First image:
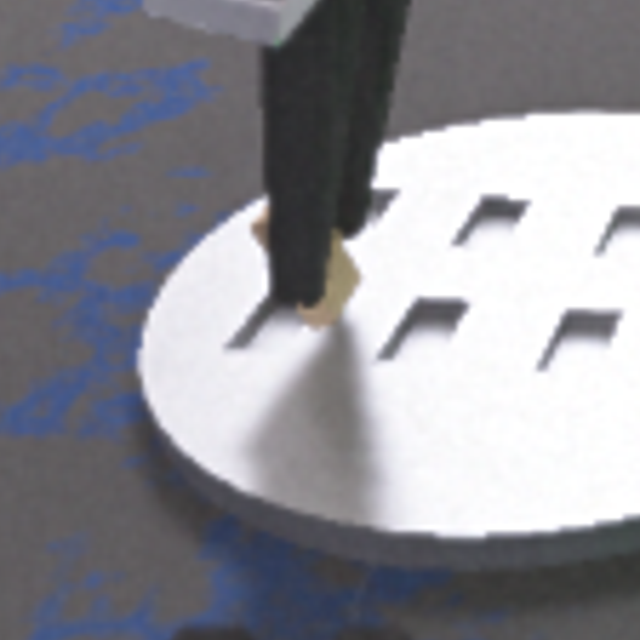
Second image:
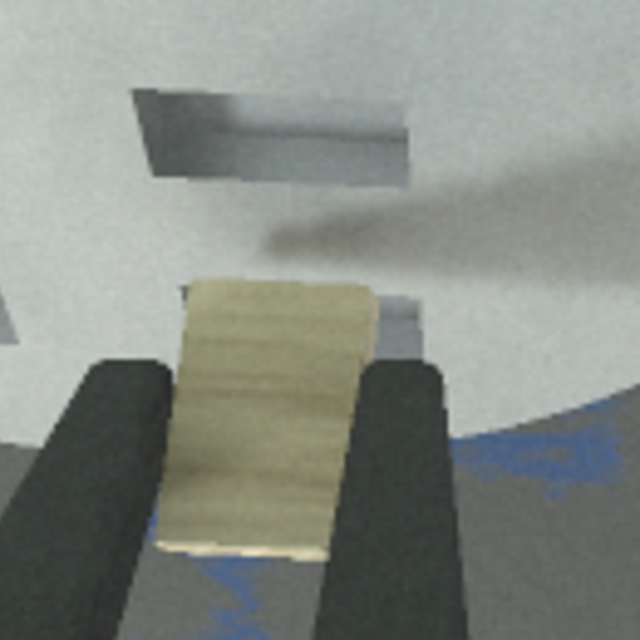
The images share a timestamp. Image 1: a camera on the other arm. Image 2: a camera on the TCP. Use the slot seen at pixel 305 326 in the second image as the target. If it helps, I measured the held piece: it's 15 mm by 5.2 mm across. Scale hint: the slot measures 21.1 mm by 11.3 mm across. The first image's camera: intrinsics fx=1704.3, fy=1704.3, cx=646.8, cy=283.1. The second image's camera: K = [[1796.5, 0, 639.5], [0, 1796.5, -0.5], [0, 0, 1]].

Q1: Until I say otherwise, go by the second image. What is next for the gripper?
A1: Swing the held piece's tail end 3 degrees left and 21 degrees to the near side, pivoting on its leading end. Turn it 3 degrees clockwise, as seen from its tail end. Move the held piece 2.2 mm right and 12.1 mm to the far side. Then push it straight in.
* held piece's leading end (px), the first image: x=339, y=305
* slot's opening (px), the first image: x=277, y=318
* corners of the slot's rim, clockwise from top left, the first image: x=272, y=285, x=330, y=289, x=283, y=354, x=222, y=349
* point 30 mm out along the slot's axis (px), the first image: x=244, y=166
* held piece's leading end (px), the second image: x=286, y=286
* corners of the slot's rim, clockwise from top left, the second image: x=179, y=286, x=419, y=297, x=424, y=363, x=196, y=353
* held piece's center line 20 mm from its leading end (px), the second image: x=257, y=534
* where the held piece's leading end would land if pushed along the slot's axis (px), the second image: x=293, y=249
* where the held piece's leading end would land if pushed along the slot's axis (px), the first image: x=342, y=323
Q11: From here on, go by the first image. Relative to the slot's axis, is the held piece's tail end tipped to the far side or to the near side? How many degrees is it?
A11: far side, 11 degrees
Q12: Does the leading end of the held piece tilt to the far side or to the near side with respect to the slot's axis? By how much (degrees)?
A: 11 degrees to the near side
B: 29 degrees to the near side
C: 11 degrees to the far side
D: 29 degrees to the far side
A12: A
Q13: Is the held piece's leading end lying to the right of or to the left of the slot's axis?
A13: right
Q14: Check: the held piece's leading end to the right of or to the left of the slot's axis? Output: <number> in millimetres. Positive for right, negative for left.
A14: 10.7
